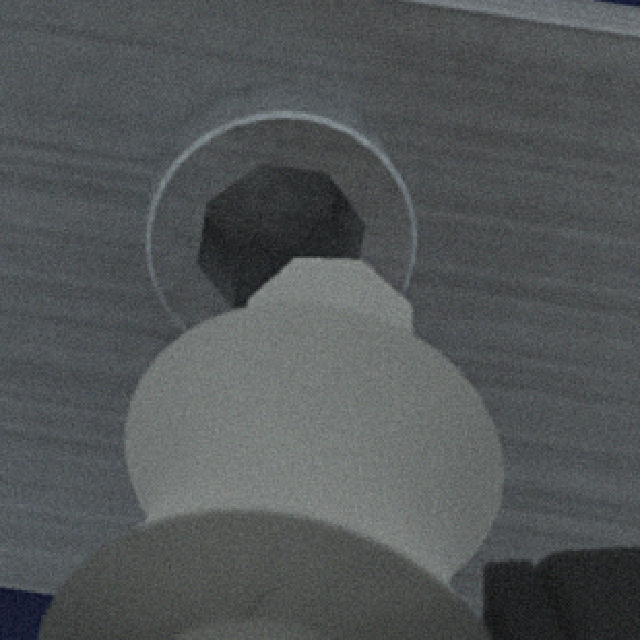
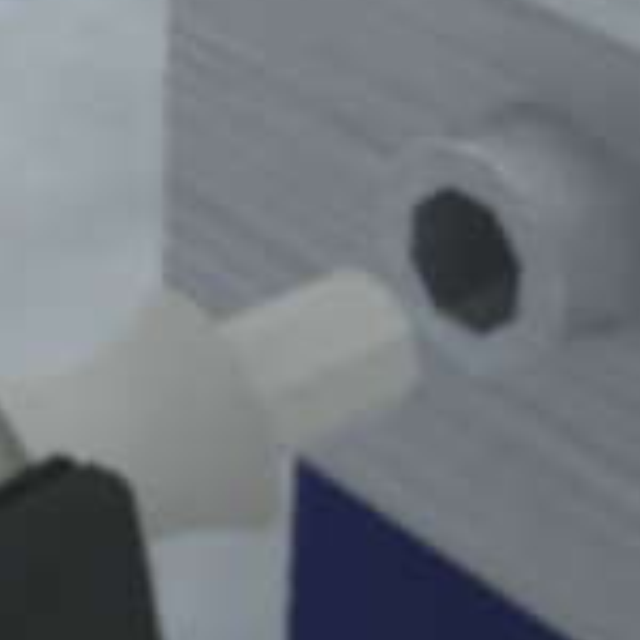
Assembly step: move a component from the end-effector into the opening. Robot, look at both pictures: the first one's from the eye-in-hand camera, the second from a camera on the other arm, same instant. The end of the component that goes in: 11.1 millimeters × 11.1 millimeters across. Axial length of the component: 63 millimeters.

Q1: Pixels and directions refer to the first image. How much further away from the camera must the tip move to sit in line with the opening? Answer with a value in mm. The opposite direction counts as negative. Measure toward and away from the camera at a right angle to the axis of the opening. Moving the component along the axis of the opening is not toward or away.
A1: -2.0
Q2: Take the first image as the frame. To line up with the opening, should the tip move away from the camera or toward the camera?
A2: Toward
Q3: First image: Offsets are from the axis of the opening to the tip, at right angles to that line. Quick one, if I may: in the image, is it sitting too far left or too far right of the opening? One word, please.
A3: right
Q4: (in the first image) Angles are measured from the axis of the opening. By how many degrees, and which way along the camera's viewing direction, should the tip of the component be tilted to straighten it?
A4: 4° away from the camera
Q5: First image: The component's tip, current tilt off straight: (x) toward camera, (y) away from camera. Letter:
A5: x
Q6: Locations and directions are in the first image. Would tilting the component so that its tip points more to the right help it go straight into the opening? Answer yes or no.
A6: no
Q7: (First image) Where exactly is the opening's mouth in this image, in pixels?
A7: [281, 244]
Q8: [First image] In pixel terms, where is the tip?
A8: [332, 321]
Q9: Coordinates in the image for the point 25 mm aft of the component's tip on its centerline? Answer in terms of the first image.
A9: [292, 564]
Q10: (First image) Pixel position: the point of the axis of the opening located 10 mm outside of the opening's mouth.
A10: [292, 293]
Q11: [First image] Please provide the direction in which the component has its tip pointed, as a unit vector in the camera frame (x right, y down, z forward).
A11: [0.19, -0.33, 0.92]
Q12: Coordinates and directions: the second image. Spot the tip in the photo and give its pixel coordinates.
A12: [383, 332]
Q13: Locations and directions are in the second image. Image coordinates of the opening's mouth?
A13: [464, 261]
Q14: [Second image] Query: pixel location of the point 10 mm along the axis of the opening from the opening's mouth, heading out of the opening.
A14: [376, 300]
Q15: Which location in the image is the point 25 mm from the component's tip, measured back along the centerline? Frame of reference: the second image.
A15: [114, 452]
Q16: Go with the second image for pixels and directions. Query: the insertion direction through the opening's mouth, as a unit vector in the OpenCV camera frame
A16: [0.81, -0.33, 0.48]
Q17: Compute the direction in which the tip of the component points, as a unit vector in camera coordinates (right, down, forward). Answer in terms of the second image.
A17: [0.89, -0.37, 0.28]
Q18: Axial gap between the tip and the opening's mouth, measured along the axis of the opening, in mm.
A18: 11.8 mm
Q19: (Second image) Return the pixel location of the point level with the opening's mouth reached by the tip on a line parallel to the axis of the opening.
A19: [488, 284]
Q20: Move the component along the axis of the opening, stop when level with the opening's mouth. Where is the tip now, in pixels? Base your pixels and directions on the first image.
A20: [314, 260]
